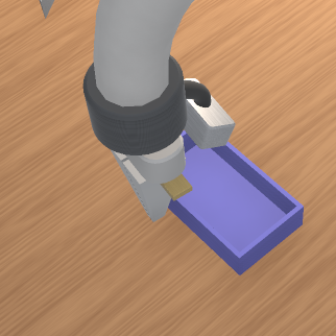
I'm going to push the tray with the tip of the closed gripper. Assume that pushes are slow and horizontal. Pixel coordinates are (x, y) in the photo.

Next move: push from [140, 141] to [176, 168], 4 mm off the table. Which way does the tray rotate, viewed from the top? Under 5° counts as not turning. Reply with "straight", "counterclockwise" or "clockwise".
straight
